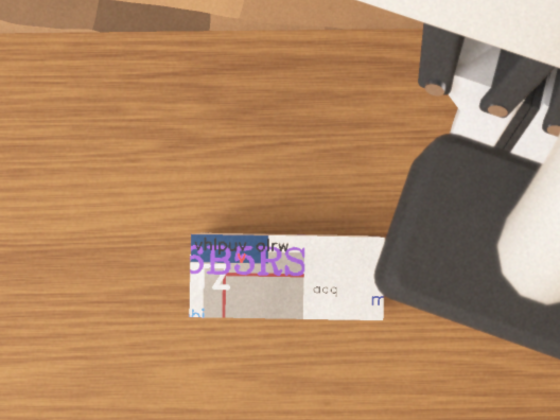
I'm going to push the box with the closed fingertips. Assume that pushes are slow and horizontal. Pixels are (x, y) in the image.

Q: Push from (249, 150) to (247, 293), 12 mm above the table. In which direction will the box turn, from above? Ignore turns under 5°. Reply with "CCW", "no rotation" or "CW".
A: CCW
